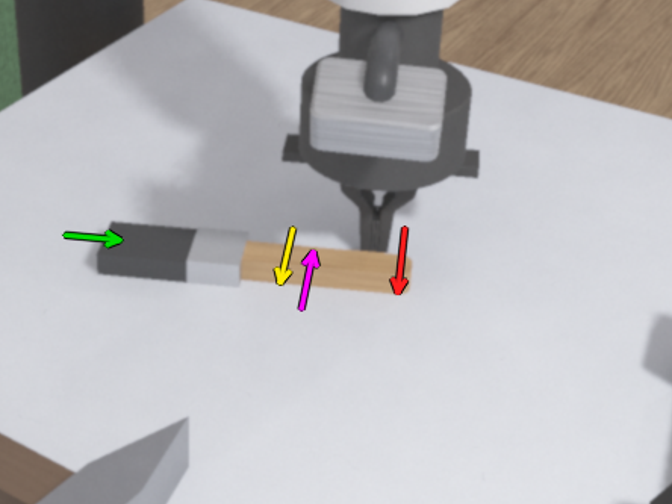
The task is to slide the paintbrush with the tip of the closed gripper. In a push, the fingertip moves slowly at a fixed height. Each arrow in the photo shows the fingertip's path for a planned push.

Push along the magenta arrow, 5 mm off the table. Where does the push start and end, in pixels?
From (301, 308) to (313, 252)

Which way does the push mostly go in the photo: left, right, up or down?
up

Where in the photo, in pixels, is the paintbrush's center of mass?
(240, 259)

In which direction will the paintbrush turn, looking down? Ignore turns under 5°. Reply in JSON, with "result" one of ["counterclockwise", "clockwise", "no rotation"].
{"result": "counterclockwise"}
